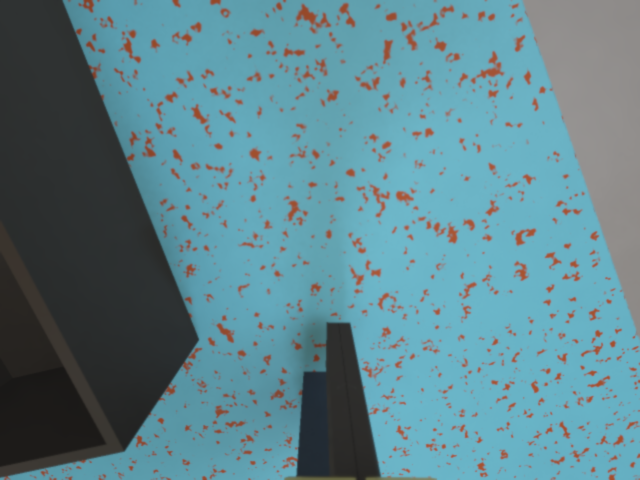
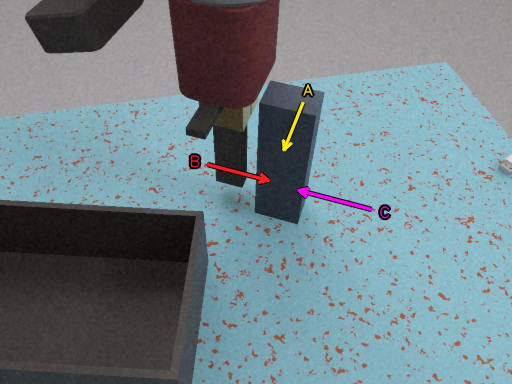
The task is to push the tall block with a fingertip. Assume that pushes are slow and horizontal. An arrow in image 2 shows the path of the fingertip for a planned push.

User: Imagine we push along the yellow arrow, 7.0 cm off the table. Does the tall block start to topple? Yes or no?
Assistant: Yes
